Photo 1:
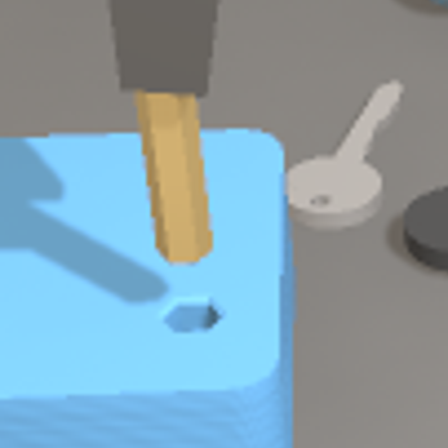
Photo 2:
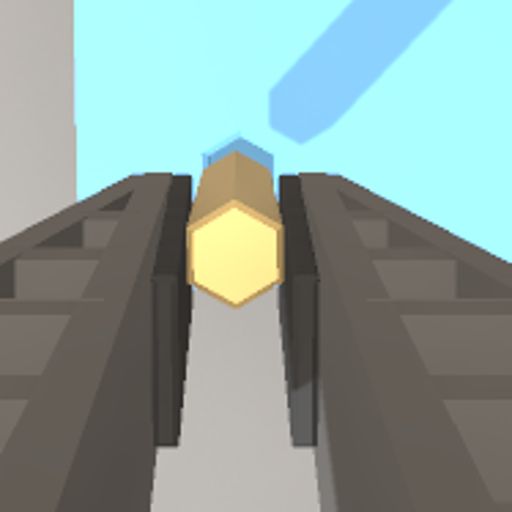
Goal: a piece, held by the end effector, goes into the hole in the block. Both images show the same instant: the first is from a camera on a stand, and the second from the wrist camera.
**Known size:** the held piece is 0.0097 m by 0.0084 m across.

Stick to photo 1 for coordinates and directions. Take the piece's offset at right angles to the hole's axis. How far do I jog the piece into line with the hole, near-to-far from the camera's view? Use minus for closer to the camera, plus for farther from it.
+1 mm
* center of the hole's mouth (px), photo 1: (191, 313)
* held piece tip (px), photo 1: (185, 251)
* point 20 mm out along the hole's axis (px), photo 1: (178, 213)
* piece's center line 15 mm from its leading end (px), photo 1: (175, 173)
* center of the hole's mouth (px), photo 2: (241, 174)
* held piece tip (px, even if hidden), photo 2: (236, 188)
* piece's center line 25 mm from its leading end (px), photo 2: (235, 214)
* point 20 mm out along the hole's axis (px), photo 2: (241, 191)
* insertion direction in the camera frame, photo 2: [0.00, -0.02, 1.00]
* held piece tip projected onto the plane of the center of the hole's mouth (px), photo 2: (236, 177)
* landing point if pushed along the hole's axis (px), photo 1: (193, 315)
